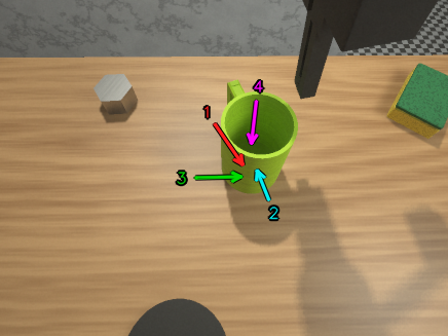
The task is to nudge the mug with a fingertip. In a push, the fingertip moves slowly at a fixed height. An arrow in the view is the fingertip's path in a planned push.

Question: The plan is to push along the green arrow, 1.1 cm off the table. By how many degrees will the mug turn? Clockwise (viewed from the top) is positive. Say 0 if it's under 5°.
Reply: -18
